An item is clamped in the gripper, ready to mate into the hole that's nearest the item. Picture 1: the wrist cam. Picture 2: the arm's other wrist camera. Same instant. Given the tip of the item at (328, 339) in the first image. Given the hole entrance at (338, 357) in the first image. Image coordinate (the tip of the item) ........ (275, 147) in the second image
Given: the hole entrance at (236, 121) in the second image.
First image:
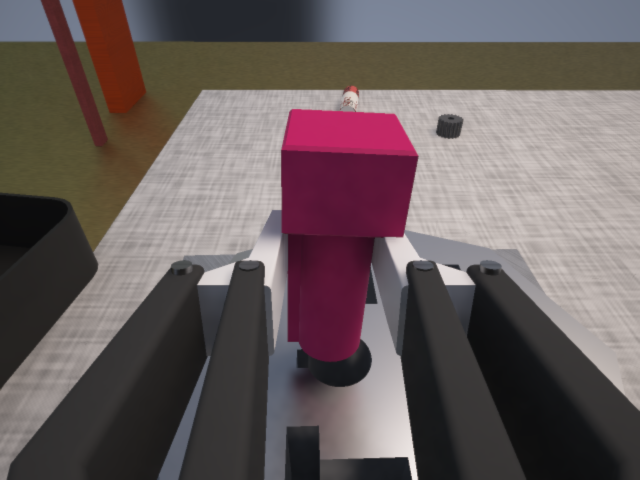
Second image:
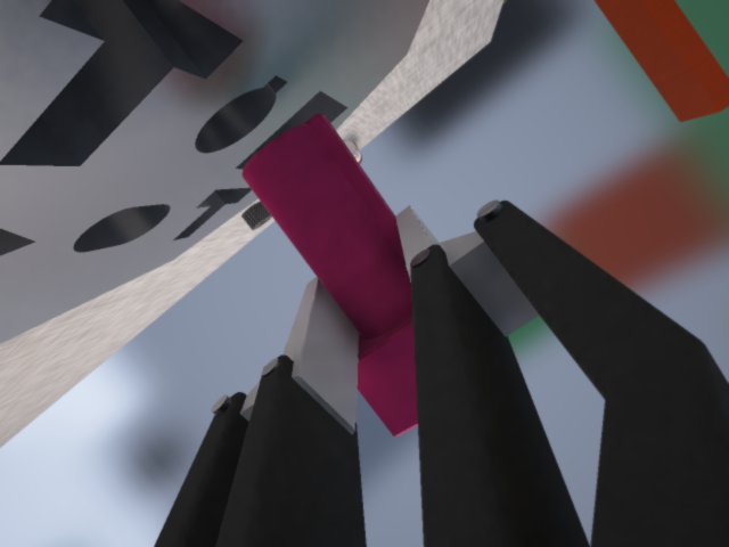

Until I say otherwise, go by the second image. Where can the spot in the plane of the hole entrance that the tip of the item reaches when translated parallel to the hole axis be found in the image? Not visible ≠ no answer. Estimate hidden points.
(247, 111)

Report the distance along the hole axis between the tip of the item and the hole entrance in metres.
0.0124 m

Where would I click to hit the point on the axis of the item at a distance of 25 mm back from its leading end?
(329, 221)

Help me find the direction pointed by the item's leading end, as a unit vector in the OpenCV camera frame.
[-0.58, -0.80, -0.16]

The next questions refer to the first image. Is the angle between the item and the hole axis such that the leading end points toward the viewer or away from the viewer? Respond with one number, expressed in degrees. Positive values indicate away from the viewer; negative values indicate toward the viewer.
-5.8

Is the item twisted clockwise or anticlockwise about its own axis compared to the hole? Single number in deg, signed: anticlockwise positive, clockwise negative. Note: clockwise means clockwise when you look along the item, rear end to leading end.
-1.8

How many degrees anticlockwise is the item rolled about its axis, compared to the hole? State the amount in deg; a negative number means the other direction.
-1.8

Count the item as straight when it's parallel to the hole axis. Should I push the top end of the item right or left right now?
Left

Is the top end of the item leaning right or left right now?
Right

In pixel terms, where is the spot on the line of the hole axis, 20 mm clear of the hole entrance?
(340, 326)

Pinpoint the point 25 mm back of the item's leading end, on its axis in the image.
(332, 290)

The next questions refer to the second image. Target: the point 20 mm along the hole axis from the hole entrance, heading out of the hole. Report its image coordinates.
(281, 179)

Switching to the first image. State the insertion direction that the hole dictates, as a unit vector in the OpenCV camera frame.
[0.00, 0.78, 0.63]

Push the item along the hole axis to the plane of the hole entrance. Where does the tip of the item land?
(328, 358)

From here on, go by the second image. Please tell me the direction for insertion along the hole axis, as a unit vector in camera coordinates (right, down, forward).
[-0.61, -0.79, -0.05]

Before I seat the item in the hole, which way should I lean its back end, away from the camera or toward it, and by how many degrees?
Toward the camera, by 6.2 degrees.

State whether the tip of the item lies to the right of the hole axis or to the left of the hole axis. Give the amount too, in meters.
0.0042 m right

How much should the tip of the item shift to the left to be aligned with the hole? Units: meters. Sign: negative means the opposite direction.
0.0042
